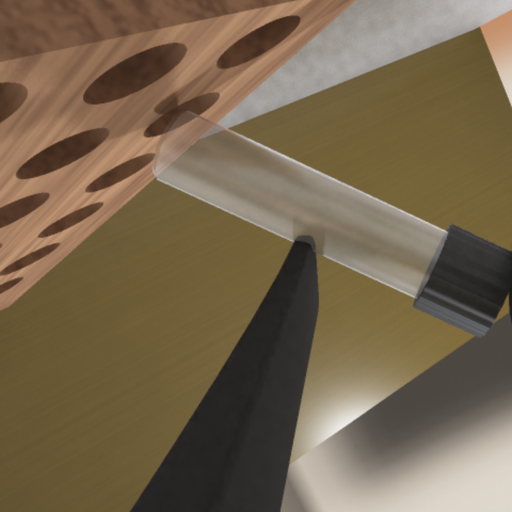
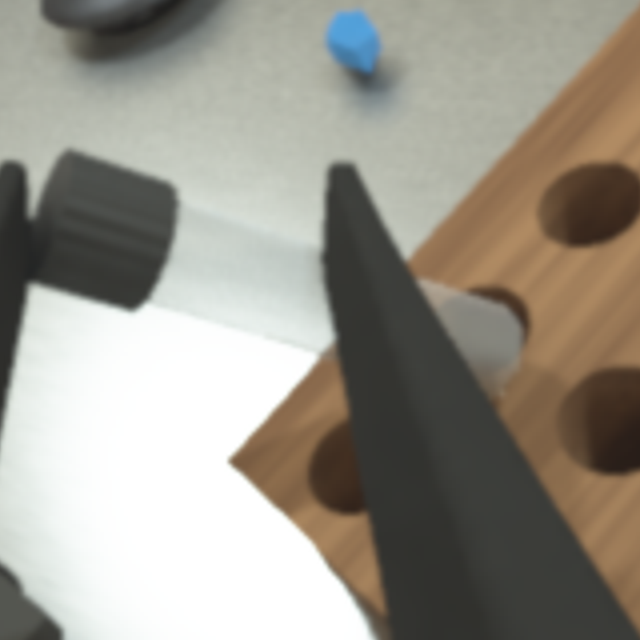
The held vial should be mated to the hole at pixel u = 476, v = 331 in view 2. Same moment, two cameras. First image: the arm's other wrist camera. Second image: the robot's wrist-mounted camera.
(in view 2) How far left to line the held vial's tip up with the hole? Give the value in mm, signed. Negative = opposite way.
0.2
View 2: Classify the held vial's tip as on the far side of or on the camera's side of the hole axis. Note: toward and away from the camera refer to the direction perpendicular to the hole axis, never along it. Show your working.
View 2: tip at [494, 355], hole at [476, 331]
View 1: tip at [169, 143], hole at [182, 115]
Let g be the gap along the axis, d the offset away from view 2's camera, and s the offset to the right in view 2
s ≈ 0.2 mm
In view 2 it looks -4.2 mm out along the axis: 0.62 g + 0.78 d = -4.2
In view 1 it looks 3.2 mm out along the axis: 0.98 g + 0.19 d + 0.1 s = 3.2
Solving: g = 5.1 mm, d = -9.4 mm
=> Camera's side
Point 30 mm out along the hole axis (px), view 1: [266, 249]
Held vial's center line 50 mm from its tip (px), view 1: [419, 259]
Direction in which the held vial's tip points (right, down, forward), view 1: [-0.91, -0.42, -0.08]
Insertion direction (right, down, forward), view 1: [-0.51, -0.85, -0.12]
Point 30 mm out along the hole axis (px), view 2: [397, 211]
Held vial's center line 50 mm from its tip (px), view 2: [169, 253]
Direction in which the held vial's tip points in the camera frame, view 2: [0.90, 0.29, 0.33]
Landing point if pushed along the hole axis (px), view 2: [506, 373]
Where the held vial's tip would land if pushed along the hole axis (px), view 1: [154, 119]
